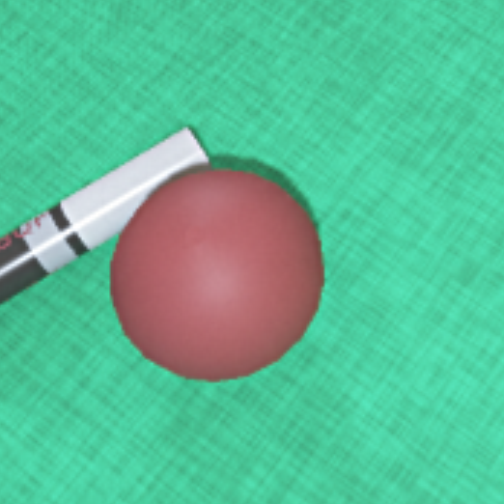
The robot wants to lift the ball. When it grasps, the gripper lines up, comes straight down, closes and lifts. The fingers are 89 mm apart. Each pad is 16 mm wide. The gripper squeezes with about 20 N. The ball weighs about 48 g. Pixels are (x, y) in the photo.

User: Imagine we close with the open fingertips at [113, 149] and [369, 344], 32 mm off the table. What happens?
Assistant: It's held firmly, and lifts cleanly.
